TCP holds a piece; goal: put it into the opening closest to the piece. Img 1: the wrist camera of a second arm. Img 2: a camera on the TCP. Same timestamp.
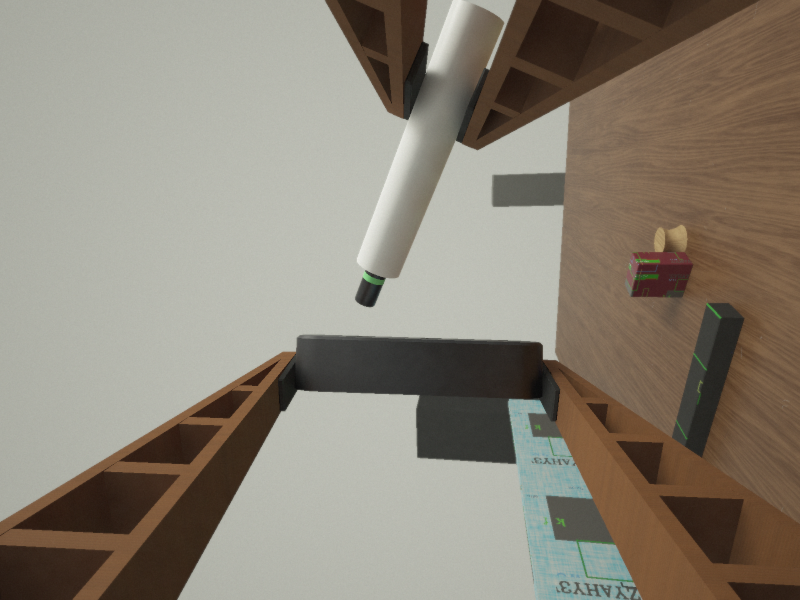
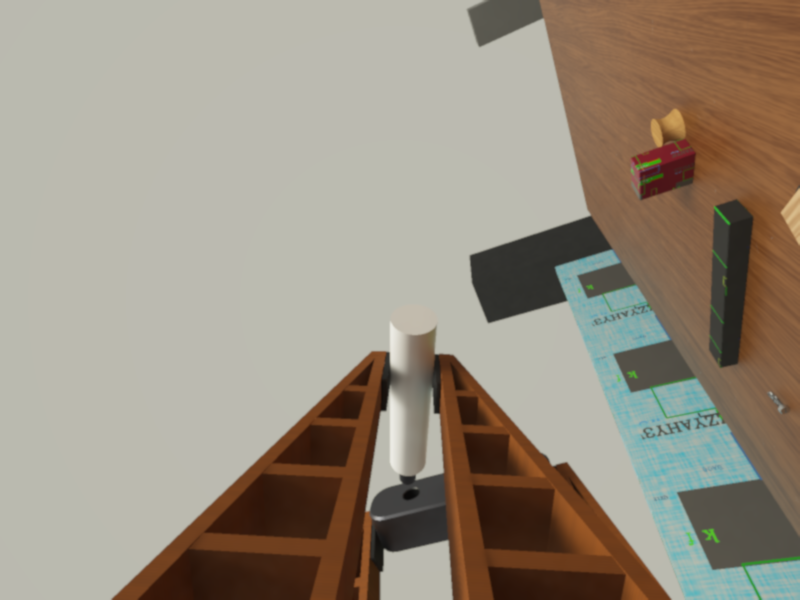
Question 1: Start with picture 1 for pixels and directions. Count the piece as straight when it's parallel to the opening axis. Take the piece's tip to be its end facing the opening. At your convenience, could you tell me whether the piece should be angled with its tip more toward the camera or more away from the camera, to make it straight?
Toward
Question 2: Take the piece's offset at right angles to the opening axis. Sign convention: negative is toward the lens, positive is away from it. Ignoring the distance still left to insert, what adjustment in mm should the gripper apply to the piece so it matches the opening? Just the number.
5
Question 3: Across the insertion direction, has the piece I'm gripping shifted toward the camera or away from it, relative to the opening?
It has shifted toward the camera.
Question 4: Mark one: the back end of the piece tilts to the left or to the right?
right
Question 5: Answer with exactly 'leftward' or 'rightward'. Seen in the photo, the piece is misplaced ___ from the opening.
rightward
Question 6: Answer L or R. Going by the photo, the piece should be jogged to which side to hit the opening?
L
